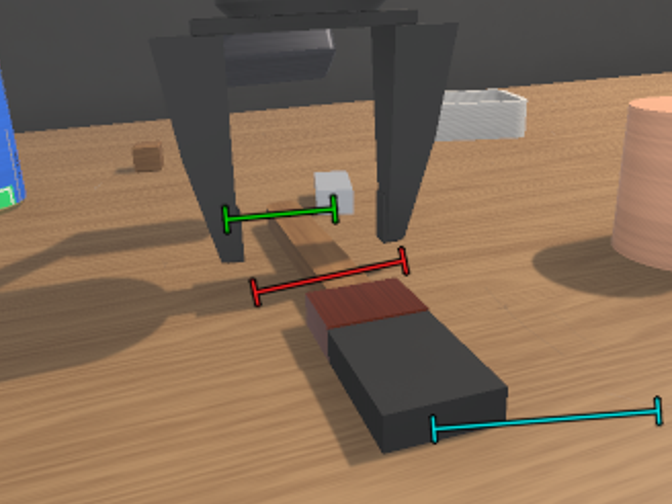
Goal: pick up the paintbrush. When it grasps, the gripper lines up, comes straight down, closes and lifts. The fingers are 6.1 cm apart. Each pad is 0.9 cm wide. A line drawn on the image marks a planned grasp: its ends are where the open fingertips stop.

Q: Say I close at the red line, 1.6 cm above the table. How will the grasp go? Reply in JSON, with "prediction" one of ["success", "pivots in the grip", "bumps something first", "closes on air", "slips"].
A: {"prediction": "closes on air"}
